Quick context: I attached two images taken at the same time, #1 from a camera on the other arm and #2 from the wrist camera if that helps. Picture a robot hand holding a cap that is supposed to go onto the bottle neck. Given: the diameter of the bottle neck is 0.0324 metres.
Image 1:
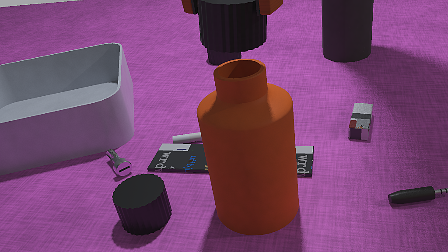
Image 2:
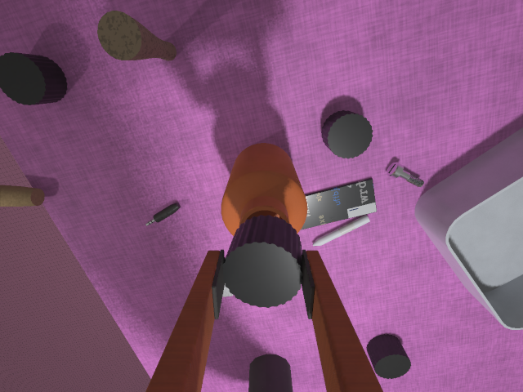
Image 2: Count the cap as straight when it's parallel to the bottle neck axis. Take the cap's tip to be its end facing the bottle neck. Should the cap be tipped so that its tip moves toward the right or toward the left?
Its tip should move toward the left.
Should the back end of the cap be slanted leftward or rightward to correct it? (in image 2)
It should be slanted rightward.
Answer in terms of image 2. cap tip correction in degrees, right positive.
-6
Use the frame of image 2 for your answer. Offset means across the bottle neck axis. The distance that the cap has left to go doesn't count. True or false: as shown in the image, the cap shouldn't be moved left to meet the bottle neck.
False
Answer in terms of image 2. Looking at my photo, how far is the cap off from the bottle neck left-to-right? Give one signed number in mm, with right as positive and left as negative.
+1.0 mm
